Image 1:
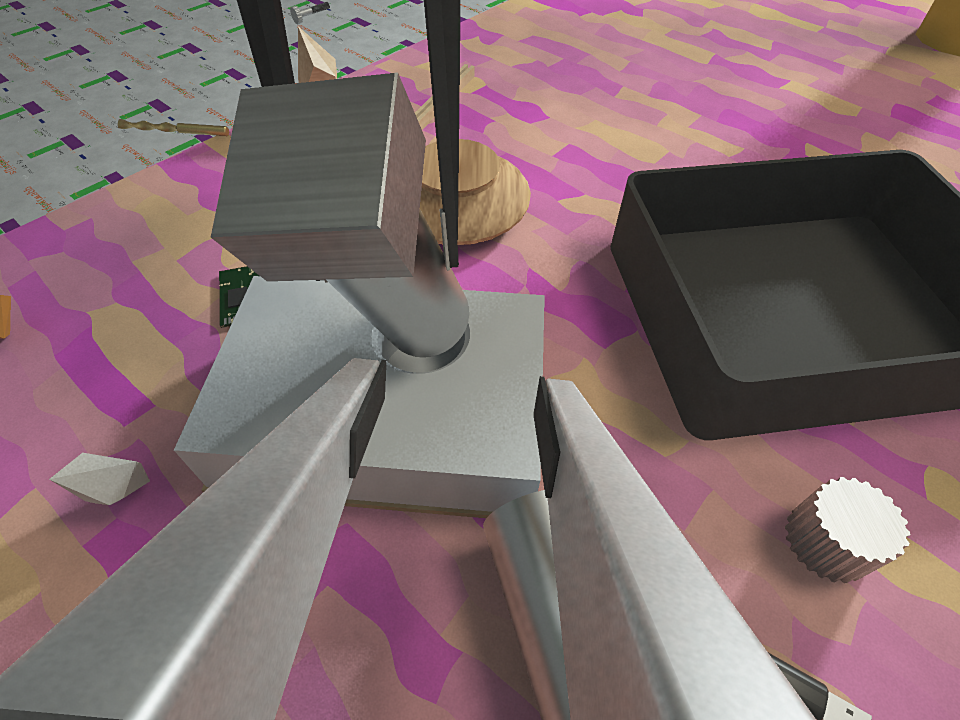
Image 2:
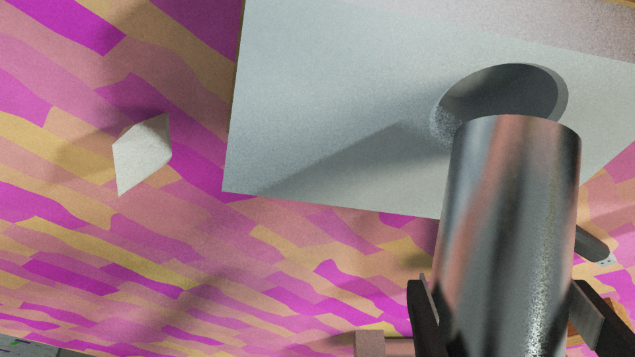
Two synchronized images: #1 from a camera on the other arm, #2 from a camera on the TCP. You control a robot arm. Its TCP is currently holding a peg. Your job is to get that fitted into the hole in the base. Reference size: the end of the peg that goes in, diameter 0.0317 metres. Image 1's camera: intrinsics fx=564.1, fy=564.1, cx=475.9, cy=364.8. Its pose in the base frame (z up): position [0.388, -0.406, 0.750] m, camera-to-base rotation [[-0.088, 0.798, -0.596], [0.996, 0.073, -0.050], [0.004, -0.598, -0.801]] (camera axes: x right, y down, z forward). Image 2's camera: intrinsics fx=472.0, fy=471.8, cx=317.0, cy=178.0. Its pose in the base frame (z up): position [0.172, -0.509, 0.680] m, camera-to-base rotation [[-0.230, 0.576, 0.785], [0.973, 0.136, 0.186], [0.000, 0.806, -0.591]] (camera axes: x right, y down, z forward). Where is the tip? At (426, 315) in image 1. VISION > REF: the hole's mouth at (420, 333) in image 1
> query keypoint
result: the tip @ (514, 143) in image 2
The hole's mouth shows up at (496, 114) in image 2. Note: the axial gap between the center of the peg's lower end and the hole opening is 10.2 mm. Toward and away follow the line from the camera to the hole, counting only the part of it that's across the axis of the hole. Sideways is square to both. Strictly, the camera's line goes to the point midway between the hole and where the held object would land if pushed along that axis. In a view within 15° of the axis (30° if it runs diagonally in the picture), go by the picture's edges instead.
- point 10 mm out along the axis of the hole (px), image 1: (418, 316)
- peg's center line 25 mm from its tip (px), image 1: (405, 287)
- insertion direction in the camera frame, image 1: [0.00, 0.60, 0.80]
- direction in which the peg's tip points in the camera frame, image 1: [0.19, 0.28, 0.94]
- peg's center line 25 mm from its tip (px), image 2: (503, 232)
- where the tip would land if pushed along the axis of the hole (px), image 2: (505, 115)
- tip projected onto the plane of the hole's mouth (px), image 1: (428, 333)
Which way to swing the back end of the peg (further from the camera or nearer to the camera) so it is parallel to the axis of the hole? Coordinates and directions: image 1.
further
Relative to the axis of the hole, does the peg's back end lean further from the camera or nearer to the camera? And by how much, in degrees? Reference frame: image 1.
19 deg nearer
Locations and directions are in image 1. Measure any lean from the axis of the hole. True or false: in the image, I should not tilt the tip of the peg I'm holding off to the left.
False
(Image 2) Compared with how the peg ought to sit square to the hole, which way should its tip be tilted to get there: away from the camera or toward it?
Away from the camera
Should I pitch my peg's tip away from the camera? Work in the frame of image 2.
Yes.
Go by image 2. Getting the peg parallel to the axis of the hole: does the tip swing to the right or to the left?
left
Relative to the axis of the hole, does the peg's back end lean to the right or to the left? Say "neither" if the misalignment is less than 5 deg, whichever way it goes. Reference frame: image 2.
left
